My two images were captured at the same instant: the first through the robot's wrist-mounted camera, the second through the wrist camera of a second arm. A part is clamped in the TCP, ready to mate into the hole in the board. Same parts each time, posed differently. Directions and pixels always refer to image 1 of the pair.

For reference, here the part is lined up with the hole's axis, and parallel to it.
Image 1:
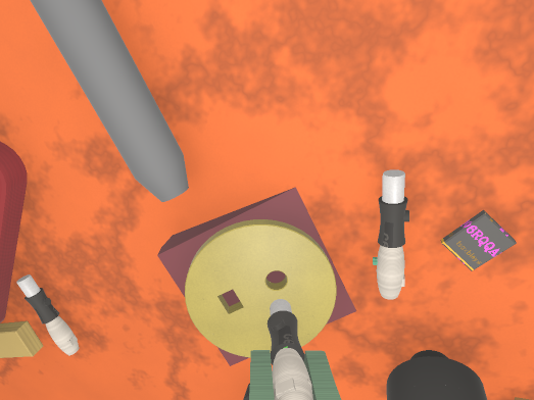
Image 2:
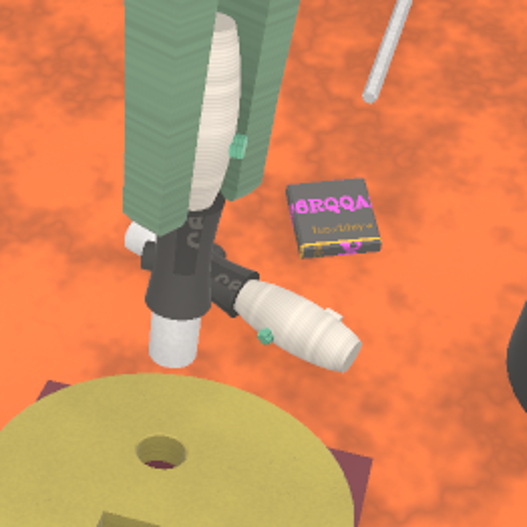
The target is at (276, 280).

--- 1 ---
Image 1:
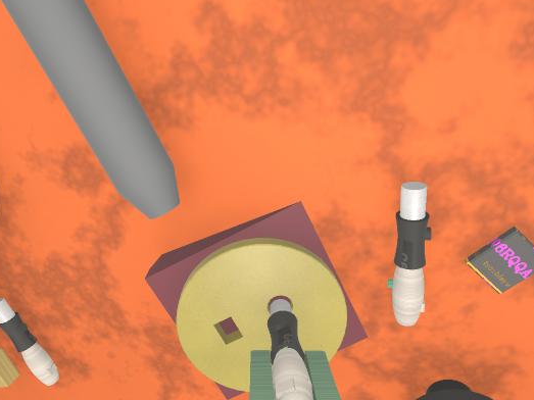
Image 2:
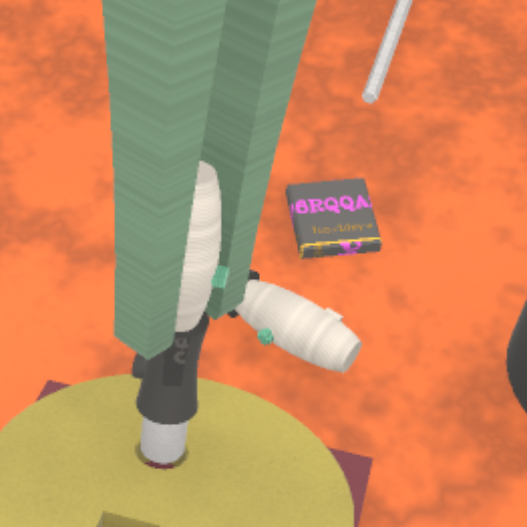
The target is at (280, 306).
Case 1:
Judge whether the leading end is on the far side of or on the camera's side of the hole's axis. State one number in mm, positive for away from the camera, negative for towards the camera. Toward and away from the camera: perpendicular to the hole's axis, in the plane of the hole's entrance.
+0.1

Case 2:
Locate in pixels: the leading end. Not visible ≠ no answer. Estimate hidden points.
(280, 307)

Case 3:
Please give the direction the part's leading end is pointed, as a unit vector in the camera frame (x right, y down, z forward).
[-0.02, -0.35, 0.94]

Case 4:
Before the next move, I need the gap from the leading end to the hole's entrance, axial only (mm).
0.6 mm

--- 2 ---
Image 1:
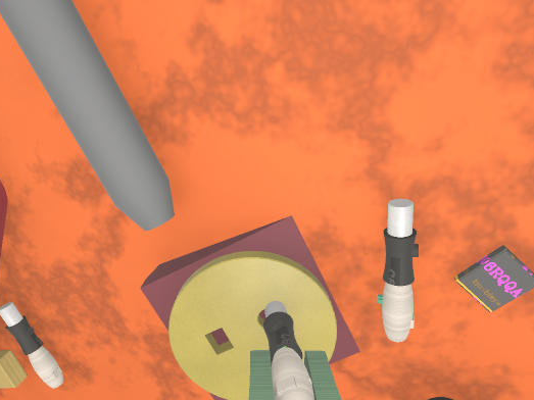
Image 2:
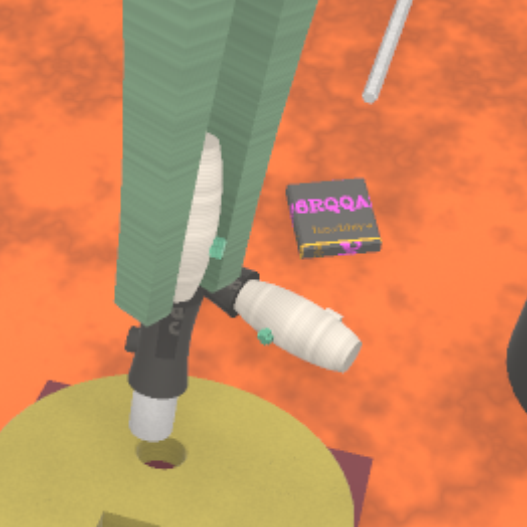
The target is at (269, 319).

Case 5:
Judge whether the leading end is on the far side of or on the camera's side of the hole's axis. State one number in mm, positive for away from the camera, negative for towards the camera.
-4.7

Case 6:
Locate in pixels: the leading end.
(275, 309)

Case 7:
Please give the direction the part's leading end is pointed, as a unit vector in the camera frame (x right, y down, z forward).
[-0.06, -0.32, 0.95]

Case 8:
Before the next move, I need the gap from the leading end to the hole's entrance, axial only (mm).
1.2 mm

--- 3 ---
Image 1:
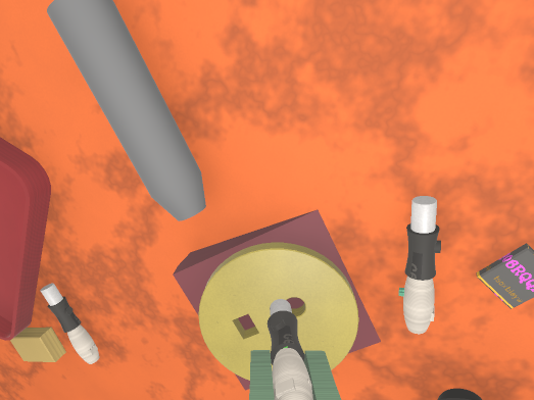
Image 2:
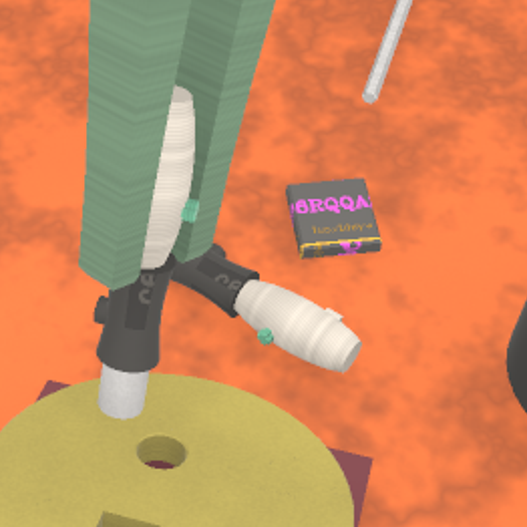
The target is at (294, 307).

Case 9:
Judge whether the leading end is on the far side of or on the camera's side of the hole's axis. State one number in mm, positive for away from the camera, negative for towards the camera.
-6.1

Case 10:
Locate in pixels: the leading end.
(280, 307)

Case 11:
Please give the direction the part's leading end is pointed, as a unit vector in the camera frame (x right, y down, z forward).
[-0.02, -0.35, 0.94]

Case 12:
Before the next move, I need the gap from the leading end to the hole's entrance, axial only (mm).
10.4 mm

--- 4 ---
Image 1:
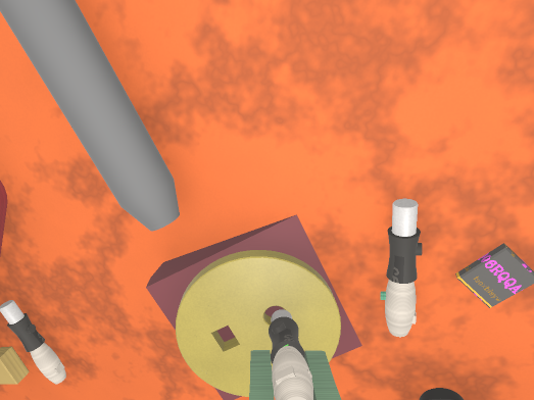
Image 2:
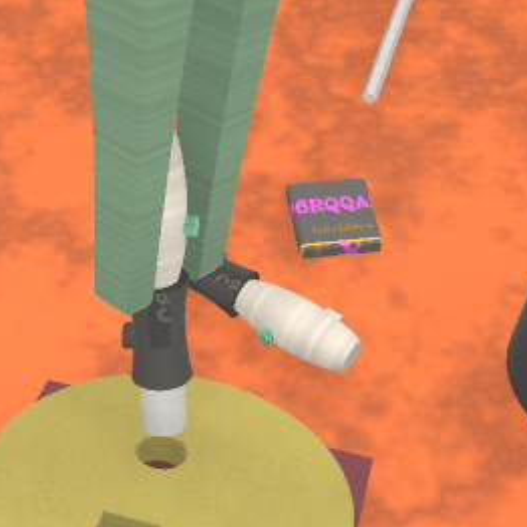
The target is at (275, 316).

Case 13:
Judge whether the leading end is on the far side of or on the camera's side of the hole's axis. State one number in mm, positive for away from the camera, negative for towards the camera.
-1.3

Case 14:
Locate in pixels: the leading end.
(281, 318)

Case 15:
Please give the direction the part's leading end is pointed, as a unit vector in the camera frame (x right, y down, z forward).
[0.00, -0.19, 0.98]

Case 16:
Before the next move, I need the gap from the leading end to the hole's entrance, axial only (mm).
4.3 mm
